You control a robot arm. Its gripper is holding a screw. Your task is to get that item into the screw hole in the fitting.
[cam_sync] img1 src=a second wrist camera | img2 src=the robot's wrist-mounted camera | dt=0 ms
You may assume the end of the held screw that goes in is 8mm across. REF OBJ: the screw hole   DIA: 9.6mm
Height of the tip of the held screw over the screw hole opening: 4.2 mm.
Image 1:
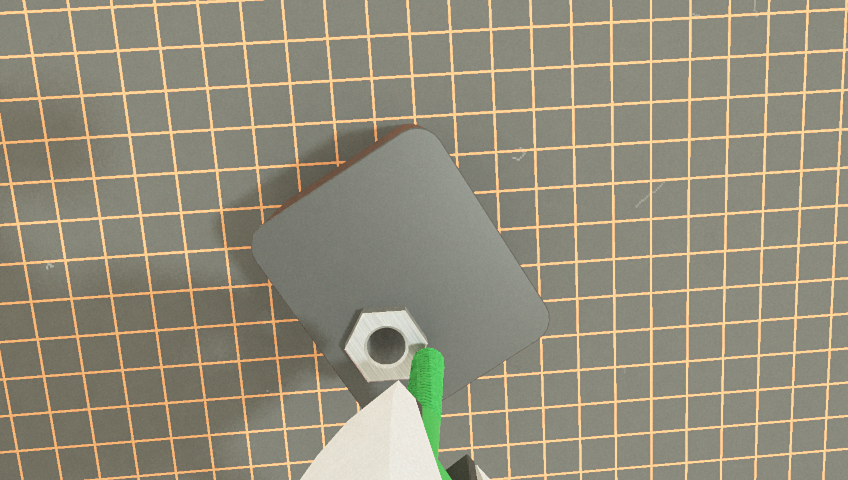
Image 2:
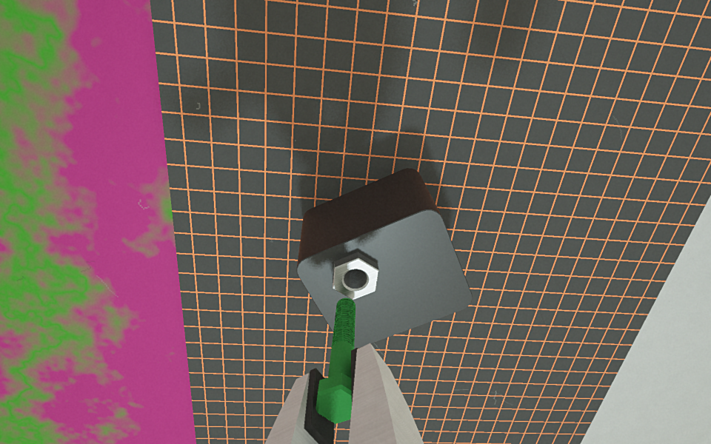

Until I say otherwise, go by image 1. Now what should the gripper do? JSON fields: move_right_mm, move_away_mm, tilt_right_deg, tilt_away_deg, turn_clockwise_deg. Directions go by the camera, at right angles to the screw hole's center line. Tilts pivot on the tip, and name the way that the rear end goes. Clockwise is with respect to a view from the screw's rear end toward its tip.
{"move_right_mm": -9.8, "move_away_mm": -3.4, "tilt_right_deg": 7, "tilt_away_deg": -5, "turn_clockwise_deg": 0}
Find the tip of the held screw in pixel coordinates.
(428, 361)
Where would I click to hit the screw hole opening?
(386, 347)
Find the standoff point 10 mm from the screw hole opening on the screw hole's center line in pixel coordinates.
(386, 361)
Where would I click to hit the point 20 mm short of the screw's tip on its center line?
(423, 403)
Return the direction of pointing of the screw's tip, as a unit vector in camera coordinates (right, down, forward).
[0.06, -0.27, 0.96]
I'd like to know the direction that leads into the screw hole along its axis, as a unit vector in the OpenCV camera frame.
[-0.06, -0.18, 0.98]
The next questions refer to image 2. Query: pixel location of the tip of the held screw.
(346, 305)
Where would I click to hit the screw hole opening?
(355, 280)
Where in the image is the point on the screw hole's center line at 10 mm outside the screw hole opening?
(356, 295)
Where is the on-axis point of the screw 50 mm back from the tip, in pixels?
(339, 395)
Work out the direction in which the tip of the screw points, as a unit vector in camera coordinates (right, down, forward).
[0.02, -0.34, 0.94]
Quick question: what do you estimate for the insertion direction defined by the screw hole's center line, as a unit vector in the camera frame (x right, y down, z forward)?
[-0.05, -0.46, 0.89]
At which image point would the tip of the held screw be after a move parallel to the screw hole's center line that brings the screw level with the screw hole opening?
(345, 299)
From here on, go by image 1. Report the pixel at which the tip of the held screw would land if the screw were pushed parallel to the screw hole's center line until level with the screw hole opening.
(427, 355)
